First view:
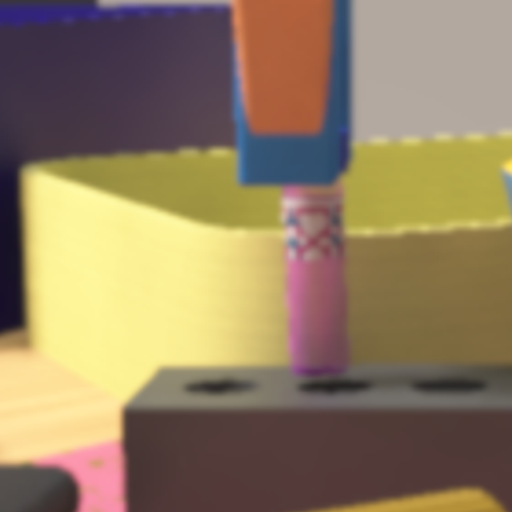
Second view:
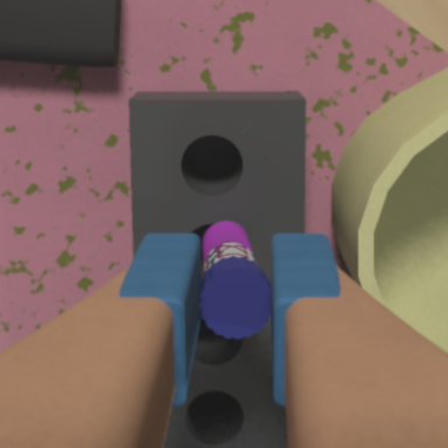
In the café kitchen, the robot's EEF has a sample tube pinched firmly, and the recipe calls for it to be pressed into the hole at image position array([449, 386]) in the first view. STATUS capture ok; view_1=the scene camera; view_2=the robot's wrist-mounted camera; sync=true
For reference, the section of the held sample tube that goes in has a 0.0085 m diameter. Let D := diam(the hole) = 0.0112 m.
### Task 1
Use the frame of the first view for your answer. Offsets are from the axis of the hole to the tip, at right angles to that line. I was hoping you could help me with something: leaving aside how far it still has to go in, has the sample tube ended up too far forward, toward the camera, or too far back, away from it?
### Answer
back

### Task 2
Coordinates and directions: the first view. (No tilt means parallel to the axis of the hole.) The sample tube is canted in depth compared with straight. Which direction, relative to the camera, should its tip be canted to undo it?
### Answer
Away from the camera

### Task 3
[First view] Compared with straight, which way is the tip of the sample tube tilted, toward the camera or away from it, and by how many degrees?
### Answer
Toward the camera, 3°

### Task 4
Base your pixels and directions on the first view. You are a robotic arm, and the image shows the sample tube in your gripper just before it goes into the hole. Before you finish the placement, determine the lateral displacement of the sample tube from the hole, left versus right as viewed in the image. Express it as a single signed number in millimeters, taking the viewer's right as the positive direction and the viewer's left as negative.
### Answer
-18.5 mm

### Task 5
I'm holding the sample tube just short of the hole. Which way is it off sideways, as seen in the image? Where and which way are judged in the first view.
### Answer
Left.

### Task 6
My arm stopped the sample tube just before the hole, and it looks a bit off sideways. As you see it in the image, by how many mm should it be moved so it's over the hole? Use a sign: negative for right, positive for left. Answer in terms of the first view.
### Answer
-18.5 mm
